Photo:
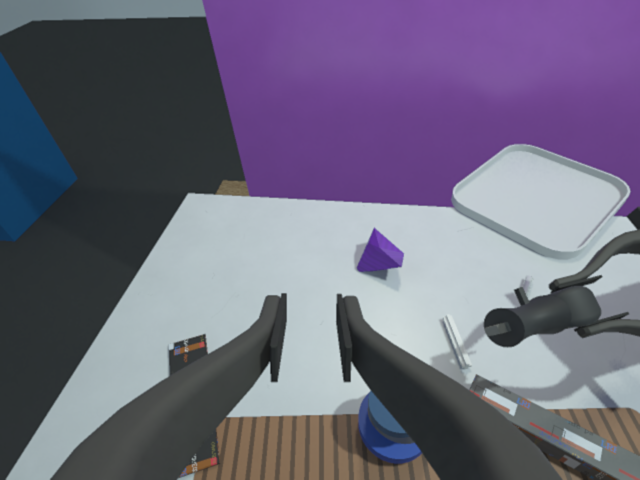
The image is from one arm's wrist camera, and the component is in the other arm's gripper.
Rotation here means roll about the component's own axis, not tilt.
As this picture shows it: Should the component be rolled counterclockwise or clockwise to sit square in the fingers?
counterclockwise
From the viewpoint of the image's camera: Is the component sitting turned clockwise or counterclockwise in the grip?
clockwise
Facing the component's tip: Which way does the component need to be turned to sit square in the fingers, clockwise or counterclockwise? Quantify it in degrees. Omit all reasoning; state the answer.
counterclockwise, 12°
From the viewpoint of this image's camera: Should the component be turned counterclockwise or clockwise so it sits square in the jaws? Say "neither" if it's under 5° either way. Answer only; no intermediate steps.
counterclockwise
